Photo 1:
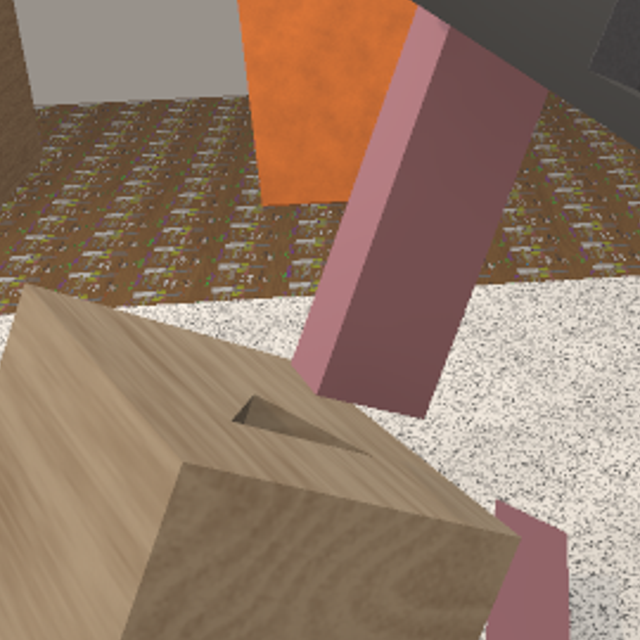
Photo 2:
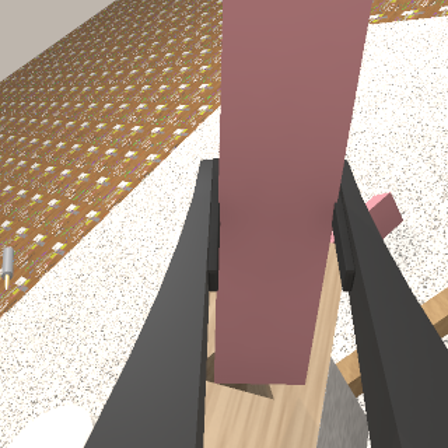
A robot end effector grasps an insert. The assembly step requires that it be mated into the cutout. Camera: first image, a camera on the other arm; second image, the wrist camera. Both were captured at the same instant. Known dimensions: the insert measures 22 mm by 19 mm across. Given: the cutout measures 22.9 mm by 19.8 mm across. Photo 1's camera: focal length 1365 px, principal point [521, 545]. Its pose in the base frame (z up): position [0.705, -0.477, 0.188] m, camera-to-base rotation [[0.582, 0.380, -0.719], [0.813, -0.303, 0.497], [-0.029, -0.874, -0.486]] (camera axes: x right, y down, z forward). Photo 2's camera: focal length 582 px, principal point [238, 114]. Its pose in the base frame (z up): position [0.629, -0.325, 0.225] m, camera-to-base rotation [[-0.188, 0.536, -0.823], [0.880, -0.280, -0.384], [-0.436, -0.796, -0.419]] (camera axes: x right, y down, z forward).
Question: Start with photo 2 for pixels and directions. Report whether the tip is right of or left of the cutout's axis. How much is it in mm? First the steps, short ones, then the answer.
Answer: Tip at [258, 360], cutout at [236, 363]
Gap along the axis ≈ 6.9 mm
Pushed straight in, it lands at [257, 375]
Its miss has a component of 21.5 px right
Scale that way ≈ 3.86 px/mm
Offset = 21.5 / 3.86 = 5.6 mm
Answer: 5.6 mm right

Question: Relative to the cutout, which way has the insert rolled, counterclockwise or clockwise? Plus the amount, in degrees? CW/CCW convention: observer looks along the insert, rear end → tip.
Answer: 16 degrees counterclockwise

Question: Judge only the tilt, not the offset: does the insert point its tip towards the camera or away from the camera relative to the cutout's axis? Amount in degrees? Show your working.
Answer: Tip at [258, 360]
50 mm back along its center line: [272, 212]
If it were straight, that would be at [267, 218]
The difference has a component of 6.2 px away from the camera
At about 3.6 px/mm, that's 6.2 / 3.6 = 1.7 mm
Its rear end leans asin(1.7 / 50) = 2° that way, so its tip points towards the camera
Answer: 2 degrees towards

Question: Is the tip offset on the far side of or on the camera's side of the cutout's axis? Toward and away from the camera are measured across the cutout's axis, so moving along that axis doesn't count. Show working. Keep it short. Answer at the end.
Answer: Photo 2: tip at [258, 360], cutout at [236, 363]
Photo 1: tip at [344, 392], cutout at [287, 423]
Let g be the gap along the axis, d the offset away from photo 2's camera, and s the offset to the right in photo 2
s ≈ 5.6 mm
In photo 2 it looks 1.0 mm out along the axis: 0.52 g + 0.86 d - 0.03 s = 1.0
In photo 1 it looks 7.0 mm out along the axis: 0.98 g + 0.16 d + 0.13 s = 7.0
Solving: g = 6.9 mm, d = -2.8 mm
Answer: Camera's side

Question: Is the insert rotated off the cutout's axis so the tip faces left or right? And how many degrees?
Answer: 1 degree left
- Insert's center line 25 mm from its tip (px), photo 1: [404, 226]
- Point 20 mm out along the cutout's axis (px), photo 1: [335, 292]
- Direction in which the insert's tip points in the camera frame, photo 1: [-0.37, 0.91, 0.19]
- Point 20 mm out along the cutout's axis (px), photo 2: [238, 317]
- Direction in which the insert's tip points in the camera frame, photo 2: [-0.04, 0.83, 0.56]
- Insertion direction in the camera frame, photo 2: [-0.01, 0.81, 0.58]
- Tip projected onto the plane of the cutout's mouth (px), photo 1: [327, 436]
